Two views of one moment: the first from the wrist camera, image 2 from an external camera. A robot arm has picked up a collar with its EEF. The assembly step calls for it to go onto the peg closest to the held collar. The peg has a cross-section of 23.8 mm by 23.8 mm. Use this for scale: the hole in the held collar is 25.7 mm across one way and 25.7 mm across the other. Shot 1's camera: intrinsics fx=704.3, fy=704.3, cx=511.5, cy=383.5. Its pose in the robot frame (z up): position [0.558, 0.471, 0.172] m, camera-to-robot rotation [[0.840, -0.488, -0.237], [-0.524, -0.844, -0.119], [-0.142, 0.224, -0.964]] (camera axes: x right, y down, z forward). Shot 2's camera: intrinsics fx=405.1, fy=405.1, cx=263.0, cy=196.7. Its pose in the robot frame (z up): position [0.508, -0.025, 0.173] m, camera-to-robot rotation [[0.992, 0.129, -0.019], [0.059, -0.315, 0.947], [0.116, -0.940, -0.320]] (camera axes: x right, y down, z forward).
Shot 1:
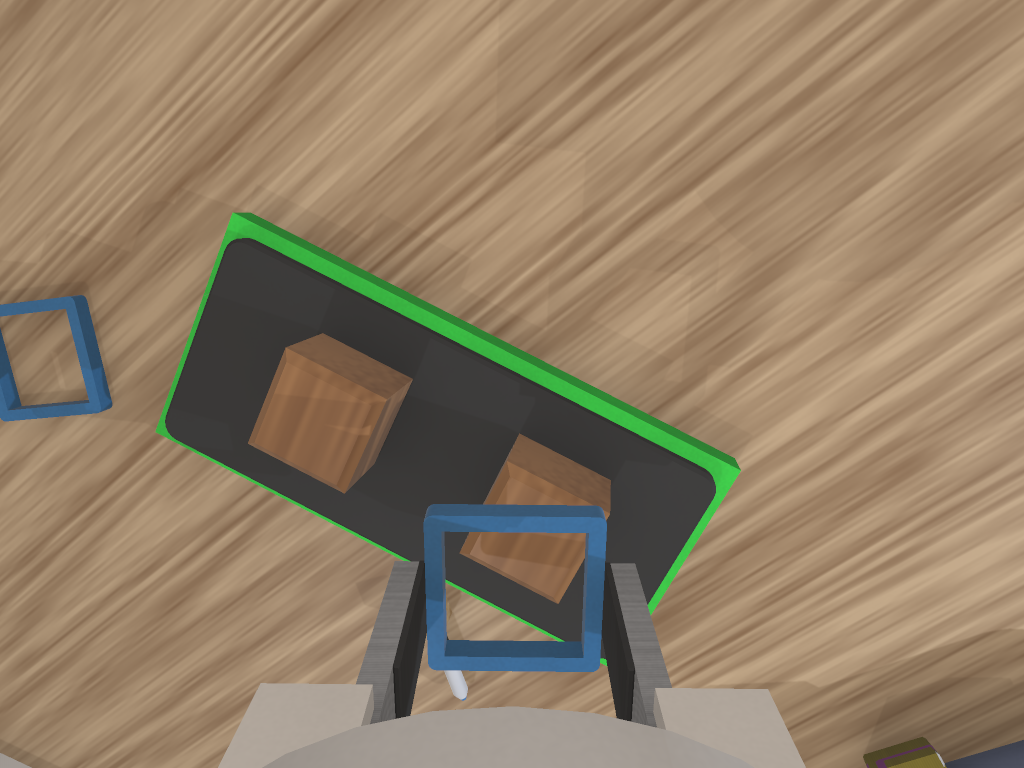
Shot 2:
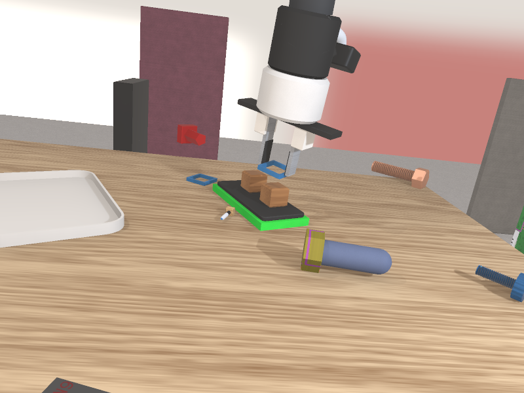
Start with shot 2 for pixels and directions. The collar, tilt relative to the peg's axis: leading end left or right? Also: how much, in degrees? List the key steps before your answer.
Leading end at [275, 171]
10 mm back along its center line: [277, 163]
If it were straight, that would be at [276, 162]
The difference has a component of 0.7 px right
At about 0.88 px/mm, that's 0.7 / 0.88 = 0.8 mm
Its tail end leans asin(0.8 / 10) = 5° that way, so its leading end points left
So: left, 5 degrees

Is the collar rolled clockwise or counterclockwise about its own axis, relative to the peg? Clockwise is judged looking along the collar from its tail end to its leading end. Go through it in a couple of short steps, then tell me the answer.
Across its leading end, its midline runs from [264, 166] to [287, 176]
Matched to the peg, that would run from [269, 165] to [282, 177]
So it's rolled about 25° counterclockwise
So: counterclockwise

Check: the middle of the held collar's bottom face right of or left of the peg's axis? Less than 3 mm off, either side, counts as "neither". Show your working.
Leading end at [275, 171], peg at [275, 185]
Gap along the axis ≈ 16.5 mm
Pushed straight on, it lands at [274, 185]
Its miss has a component of 1.5 px left
Scale that way ≈ 0.86 px/mm
Offset = 1.5 / 0.86 = 1.7 mm
So: neither

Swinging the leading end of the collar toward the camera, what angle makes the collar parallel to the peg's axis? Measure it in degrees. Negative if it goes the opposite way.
7

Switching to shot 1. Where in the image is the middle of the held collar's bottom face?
[514, 581]

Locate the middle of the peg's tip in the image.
[531, 538]

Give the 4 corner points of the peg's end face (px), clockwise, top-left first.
[510, 476], [596, 521], [553, 597], [469, 554]

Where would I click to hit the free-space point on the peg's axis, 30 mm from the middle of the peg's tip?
[511, 616]

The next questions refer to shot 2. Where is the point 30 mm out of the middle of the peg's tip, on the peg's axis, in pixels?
[278, 159]

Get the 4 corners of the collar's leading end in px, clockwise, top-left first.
[256, 168], [272, 163], [294, 173], [279, 179]

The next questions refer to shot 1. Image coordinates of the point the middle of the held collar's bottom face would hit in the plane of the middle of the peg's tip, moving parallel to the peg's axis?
[525, 542]

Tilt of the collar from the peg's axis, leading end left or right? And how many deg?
left, 8 degrees

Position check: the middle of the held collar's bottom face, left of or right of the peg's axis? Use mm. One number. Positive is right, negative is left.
-1.0
